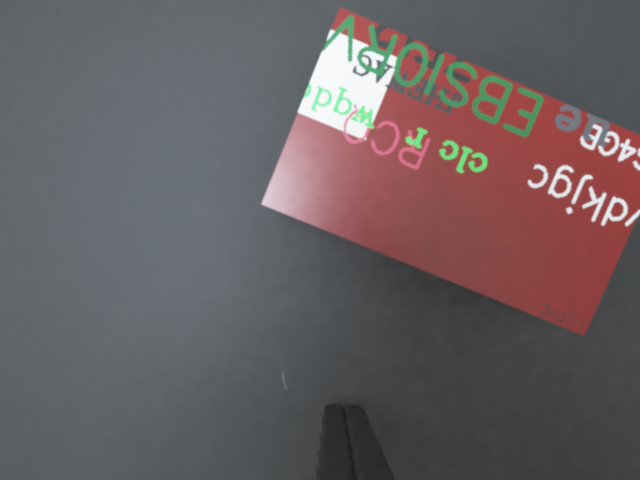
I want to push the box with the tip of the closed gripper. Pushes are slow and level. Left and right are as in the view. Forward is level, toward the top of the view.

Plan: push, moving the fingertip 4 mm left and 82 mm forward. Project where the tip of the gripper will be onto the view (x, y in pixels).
(328, 112)

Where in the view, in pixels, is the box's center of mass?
(447, 180)

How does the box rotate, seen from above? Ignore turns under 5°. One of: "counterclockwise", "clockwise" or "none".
clockwise

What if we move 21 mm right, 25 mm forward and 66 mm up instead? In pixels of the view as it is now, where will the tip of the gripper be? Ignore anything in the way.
(543, 459)
